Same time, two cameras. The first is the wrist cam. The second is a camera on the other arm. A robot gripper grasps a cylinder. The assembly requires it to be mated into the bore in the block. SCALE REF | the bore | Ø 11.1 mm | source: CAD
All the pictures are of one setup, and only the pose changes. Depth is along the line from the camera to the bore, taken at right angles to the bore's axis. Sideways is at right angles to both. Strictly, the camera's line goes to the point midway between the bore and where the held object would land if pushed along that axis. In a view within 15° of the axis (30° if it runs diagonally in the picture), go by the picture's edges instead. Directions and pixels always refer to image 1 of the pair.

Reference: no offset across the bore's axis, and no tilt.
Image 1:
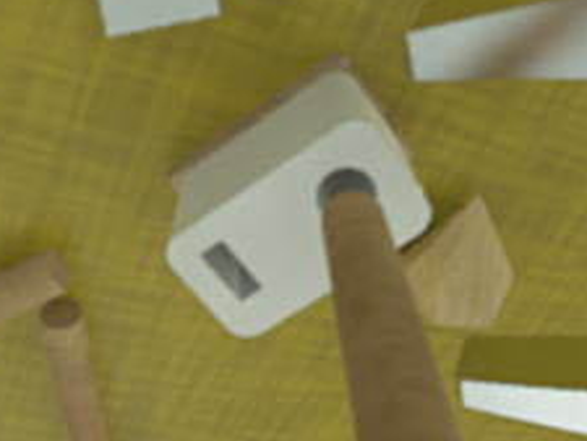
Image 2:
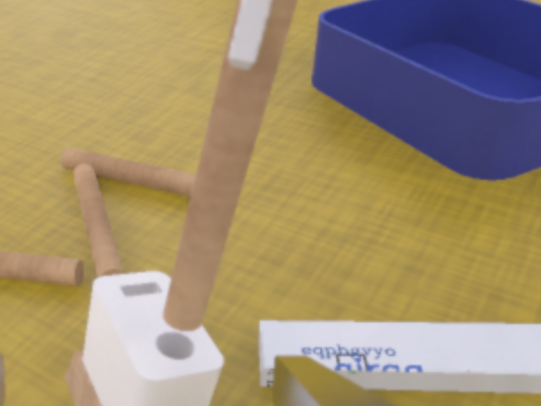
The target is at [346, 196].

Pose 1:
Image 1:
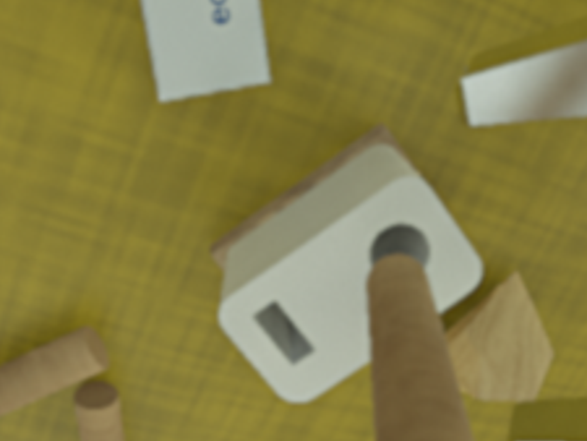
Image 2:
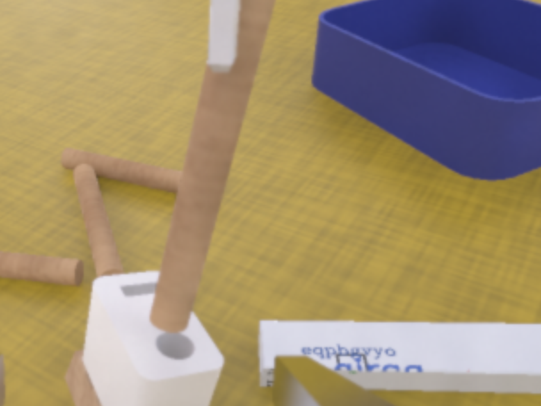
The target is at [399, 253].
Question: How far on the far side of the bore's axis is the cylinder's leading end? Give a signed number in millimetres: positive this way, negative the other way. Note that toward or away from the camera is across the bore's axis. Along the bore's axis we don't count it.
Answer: 2
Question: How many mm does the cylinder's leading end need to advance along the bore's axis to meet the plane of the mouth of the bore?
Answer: 6 mm

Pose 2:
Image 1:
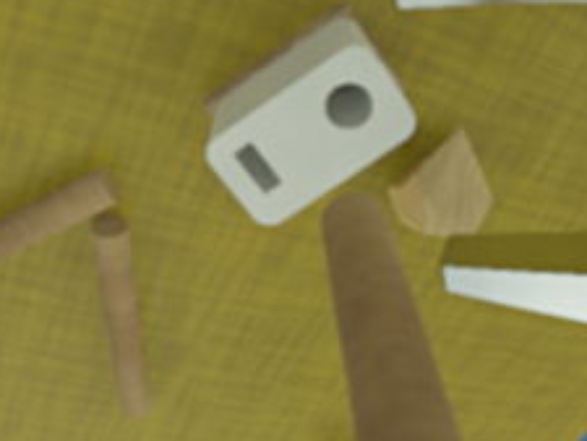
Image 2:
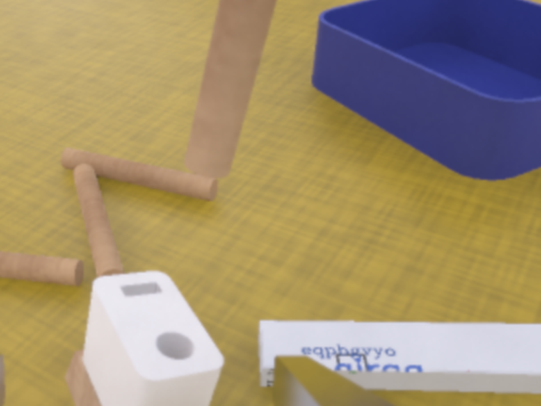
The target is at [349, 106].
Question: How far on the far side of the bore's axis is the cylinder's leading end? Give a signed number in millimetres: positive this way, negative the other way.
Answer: 2
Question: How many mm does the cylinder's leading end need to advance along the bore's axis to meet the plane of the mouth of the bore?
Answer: 51 mm

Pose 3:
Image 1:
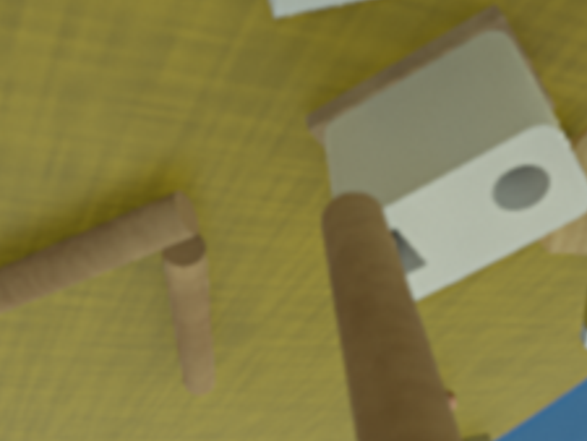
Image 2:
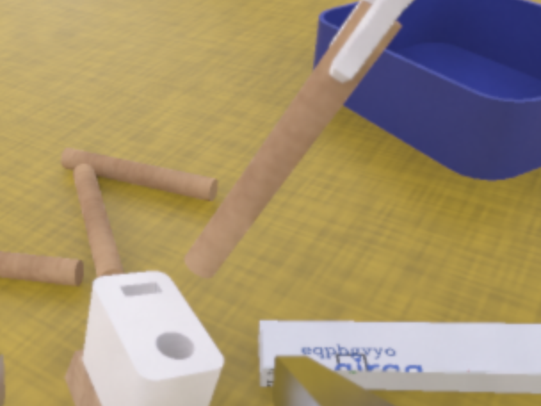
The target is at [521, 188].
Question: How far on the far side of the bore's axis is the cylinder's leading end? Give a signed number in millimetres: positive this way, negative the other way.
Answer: -11
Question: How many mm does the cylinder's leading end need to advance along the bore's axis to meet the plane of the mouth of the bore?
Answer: 7 mm
